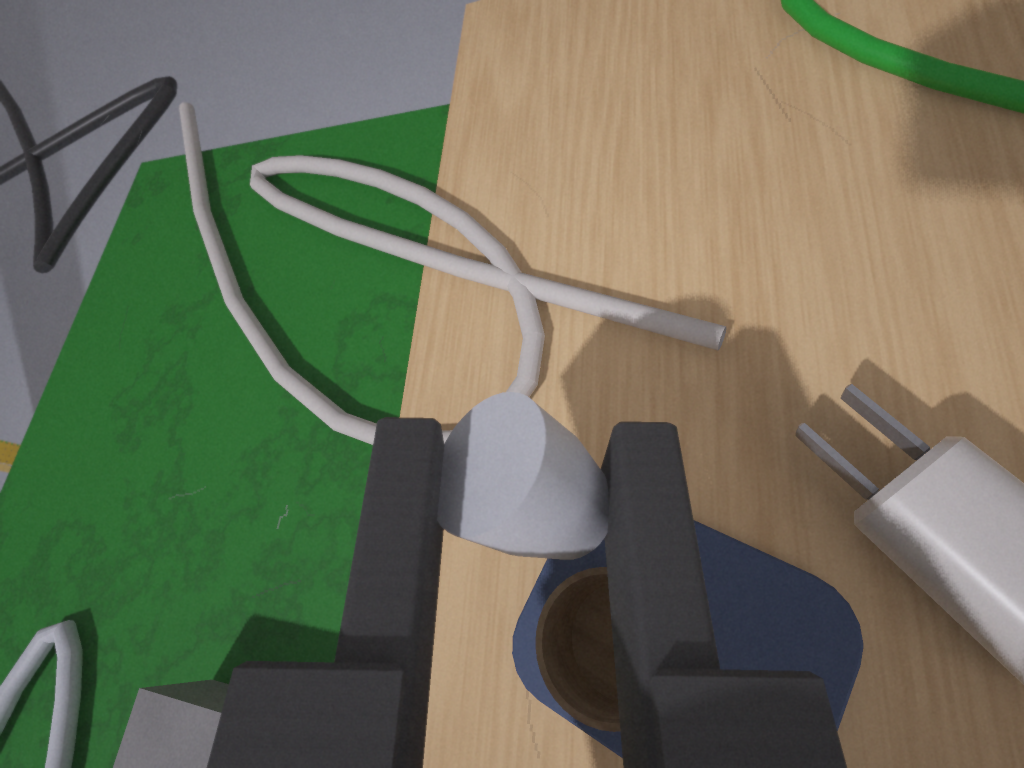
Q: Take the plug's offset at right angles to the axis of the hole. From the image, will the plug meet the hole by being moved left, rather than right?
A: No
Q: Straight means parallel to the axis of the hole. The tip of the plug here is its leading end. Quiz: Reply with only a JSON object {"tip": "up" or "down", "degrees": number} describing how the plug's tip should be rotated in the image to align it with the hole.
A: {"tip": "up", "degrees": 12}
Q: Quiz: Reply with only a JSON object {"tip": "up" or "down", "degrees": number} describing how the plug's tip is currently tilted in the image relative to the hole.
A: {"tip": "down", "degrees": 12}
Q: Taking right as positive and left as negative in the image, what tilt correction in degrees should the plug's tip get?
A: -23°
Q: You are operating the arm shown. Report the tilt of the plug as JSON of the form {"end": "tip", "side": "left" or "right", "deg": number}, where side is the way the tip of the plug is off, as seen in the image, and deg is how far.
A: {"end": "tip", "side": "right", "deg": 23}
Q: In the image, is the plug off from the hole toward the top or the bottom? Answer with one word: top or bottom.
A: top
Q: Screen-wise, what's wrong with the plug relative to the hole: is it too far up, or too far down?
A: It's too far up on the screen.
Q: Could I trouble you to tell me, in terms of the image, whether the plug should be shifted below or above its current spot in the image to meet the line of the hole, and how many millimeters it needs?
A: Below, 23 mm
